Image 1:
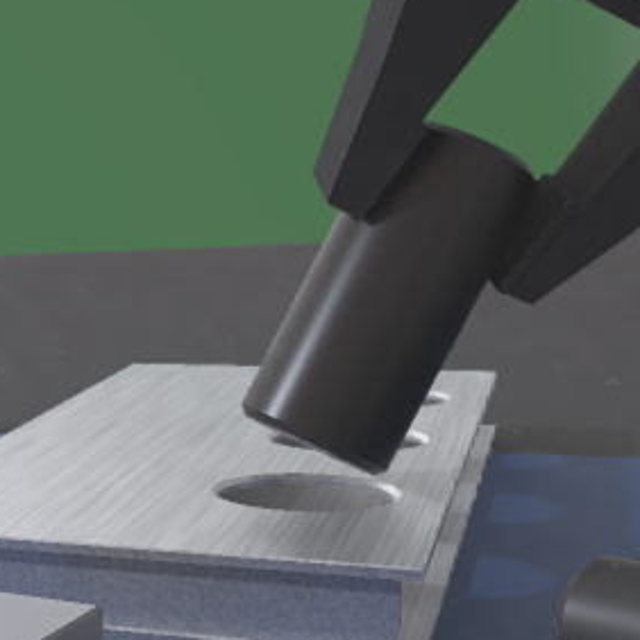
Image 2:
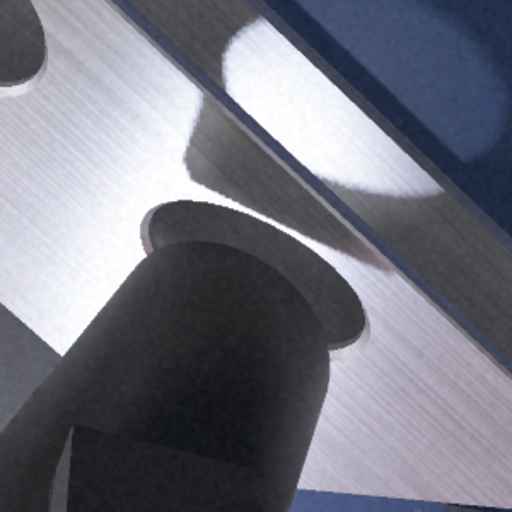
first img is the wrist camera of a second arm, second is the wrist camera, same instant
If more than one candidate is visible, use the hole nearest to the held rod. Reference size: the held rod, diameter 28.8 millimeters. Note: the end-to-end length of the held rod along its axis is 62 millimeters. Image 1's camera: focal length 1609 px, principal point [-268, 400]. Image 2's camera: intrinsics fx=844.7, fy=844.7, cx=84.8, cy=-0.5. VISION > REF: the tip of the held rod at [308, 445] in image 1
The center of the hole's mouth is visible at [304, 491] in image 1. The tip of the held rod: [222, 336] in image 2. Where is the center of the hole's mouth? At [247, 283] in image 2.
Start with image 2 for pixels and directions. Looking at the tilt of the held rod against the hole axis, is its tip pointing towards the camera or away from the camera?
away
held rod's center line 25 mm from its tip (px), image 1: [370, 326]
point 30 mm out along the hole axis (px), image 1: [306, 334]
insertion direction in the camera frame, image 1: [0.04, 0.99, 0.16]
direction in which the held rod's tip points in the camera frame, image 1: [-0.43, 0.90, 0.10]
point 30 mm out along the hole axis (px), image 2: [149, 491]
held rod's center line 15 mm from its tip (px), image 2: [182, 407]
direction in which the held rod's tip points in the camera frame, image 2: [0.45, -0.21, 0.87]
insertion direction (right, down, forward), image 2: [0.50, -0.62, 0.60]
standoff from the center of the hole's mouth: 8.9 mm
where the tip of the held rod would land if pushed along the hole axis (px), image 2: [247, 281]
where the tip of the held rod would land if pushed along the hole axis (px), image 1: [308, 491]
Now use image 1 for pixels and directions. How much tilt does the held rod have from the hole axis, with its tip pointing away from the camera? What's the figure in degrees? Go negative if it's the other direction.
-13
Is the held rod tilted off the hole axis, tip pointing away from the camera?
no
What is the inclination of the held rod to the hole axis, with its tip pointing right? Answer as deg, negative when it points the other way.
-25
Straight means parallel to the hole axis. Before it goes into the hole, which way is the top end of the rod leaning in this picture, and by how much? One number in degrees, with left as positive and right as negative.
-25°
